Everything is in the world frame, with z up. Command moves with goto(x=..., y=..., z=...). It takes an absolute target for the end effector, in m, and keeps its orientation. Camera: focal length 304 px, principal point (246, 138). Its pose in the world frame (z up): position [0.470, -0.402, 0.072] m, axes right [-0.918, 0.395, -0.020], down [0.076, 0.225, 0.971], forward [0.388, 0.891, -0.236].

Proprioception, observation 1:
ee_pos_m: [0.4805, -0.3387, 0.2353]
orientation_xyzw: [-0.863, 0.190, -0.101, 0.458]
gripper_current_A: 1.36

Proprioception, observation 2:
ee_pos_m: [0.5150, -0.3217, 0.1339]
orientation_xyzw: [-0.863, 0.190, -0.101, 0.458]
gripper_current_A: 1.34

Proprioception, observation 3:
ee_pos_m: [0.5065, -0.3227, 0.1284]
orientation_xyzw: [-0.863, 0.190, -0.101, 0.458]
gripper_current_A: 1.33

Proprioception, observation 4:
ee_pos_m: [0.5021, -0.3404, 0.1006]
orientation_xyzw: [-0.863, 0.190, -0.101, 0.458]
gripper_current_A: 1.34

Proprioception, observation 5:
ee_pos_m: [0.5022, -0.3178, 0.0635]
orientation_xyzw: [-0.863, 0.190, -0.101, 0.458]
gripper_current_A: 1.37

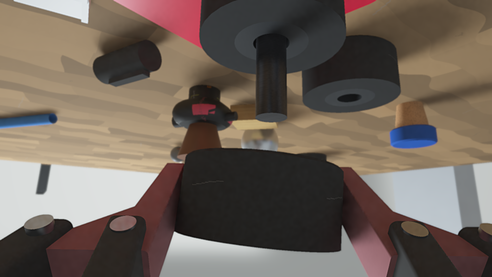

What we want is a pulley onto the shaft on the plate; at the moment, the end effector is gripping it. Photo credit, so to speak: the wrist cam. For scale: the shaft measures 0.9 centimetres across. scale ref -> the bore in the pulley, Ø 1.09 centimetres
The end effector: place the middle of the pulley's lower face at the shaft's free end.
goto(x=0.4995, y=-0.3190, z=0.0506)
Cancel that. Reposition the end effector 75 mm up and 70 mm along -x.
goto(x=0.4322, y=-0.3178, z=0.1385)
